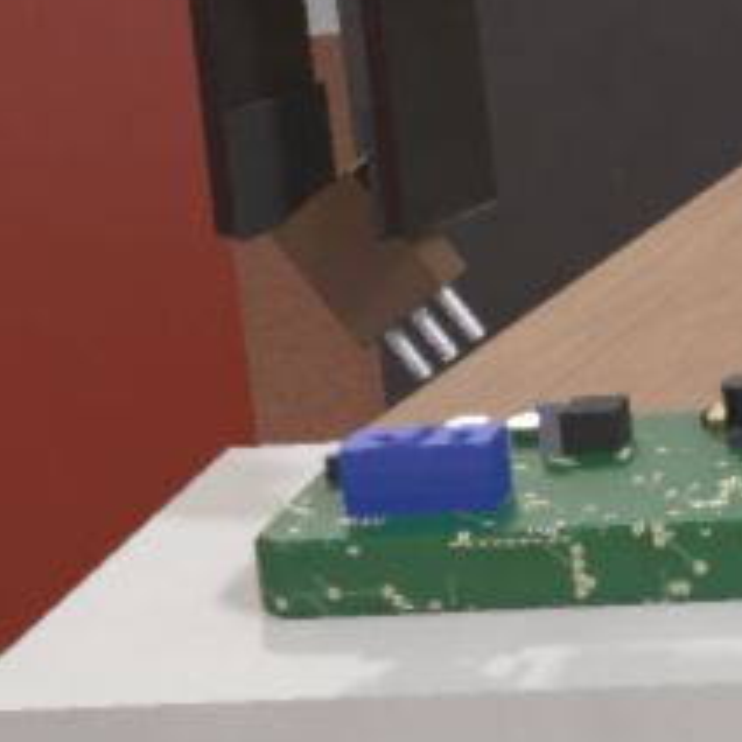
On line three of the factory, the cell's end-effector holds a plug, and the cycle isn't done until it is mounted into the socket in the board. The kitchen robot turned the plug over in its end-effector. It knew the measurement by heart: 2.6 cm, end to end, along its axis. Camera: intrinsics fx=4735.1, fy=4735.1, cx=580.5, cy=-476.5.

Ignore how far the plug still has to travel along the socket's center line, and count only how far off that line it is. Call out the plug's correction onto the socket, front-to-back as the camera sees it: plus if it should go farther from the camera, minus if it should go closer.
-8.4 mm
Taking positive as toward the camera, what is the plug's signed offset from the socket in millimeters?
-8.4 mm
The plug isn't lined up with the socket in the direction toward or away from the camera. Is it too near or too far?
Too far
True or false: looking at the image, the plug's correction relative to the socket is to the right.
False
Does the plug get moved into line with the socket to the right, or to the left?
left
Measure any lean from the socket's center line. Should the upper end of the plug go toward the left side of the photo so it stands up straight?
No
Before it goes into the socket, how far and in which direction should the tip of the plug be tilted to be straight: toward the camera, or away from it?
10° away from the camera
